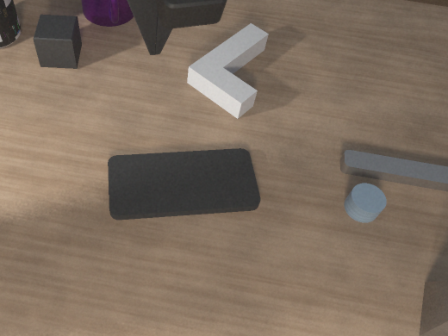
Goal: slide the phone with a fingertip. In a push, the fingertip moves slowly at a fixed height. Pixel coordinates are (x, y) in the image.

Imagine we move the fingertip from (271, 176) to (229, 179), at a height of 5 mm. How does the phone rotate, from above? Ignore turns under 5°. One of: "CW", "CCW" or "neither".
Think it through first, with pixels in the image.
In the image, it goes mostly left.
The center of mass is at (182, 182).
The push's line passes through the center of mass.
Pushing left, through the center of mass, slides it with almost no turn.
Answer: neither
